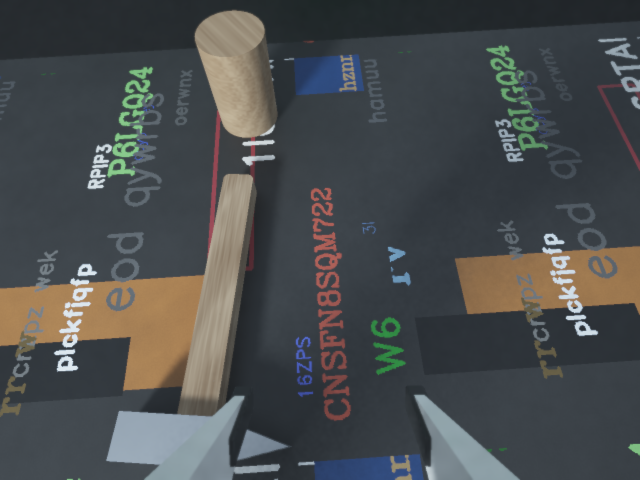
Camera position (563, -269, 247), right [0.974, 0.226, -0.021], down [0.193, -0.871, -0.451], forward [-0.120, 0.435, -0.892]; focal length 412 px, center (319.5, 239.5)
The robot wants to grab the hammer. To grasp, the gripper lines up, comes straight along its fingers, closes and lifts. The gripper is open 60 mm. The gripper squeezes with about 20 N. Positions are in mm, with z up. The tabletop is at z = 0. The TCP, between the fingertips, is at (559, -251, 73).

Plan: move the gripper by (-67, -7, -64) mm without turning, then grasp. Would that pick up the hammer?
No.

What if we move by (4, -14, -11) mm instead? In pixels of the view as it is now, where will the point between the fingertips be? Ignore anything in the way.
(330, 439)

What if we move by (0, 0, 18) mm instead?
(329, 391)
